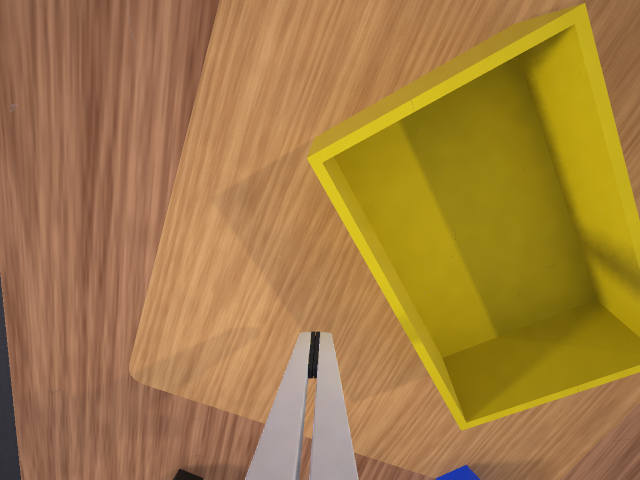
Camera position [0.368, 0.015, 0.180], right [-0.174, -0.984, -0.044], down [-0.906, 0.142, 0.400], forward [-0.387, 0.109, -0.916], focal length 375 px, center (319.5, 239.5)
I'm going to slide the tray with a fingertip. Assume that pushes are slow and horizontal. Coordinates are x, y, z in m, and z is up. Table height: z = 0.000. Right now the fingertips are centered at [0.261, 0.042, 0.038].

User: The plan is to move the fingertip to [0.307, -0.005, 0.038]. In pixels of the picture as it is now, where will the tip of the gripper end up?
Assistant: [411, 230]

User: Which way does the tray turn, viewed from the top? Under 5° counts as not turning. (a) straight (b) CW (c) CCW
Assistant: b

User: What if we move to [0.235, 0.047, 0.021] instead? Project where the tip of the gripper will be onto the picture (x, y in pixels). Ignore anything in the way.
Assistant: [316, 356]

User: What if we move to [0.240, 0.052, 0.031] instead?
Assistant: [305, 363]

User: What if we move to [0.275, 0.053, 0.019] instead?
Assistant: [290, 290]

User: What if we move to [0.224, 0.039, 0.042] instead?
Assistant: [335, 399]

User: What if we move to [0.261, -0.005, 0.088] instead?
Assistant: [448, 416]
